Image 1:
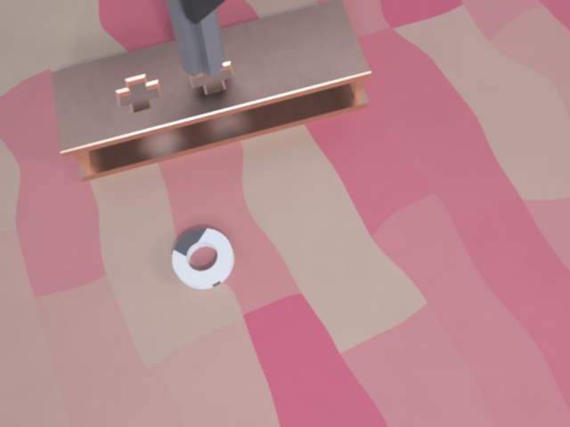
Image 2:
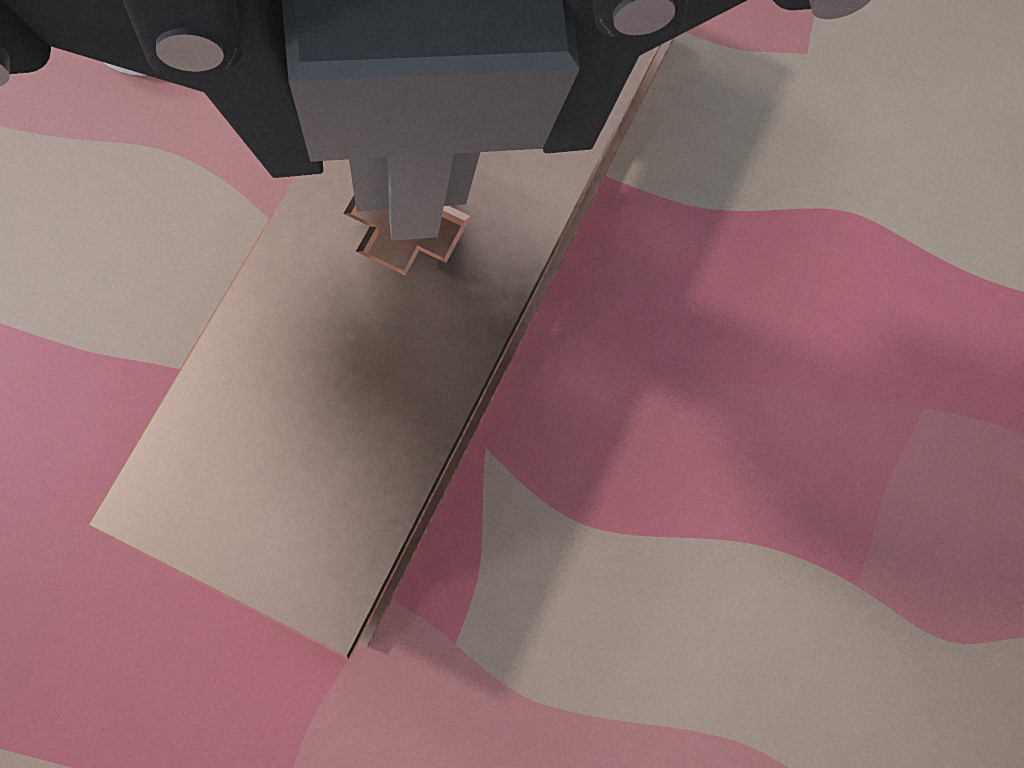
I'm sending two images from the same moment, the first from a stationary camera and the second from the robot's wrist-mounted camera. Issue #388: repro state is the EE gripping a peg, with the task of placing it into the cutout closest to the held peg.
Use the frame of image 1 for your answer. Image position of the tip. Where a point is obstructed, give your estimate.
(203, 63)
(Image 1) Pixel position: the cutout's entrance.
(211, 74)
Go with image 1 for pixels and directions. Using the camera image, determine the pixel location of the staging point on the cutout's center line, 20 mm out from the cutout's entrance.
(201, 41)
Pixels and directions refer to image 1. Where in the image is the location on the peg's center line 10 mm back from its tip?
(200, 43)
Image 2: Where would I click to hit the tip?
(409, 186)
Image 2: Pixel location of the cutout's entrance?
(407, 215)
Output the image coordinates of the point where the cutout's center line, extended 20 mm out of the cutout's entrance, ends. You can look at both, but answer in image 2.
(396, 153)
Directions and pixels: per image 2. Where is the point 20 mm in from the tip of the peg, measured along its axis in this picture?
(412, 135)
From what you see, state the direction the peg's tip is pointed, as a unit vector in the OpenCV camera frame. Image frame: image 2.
[-0.13, 0.09, 0.99]
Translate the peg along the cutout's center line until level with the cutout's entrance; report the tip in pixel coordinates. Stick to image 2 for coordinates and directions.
(412, 206)
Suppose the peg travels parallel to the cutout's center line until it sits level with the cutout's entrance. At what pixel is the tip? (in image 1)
(207, 75)
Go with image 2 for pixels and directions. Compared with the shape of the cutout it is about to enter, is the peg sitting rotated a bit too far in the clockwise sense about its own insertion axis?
No
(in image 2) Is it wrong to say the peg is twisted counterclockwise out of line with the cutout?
No
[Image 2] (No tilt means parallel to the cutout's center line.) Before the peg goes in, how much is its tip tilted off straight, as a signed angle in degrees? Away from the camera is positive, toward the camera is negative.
+8.1°
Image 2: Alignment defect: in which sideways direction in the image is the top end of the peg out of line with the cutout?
Right
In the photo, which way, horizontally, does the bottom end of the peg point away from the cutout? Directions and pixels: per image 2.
Left
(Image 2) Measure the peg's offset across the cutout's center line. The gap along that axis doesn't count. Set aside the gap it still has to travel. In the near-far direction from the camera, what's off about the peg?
It's too far from the camera.
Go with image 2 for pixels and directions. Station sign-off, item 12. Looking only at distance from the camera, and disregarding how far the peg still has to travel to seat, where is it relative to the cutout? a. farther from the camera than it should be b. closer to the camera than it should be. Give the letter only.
a
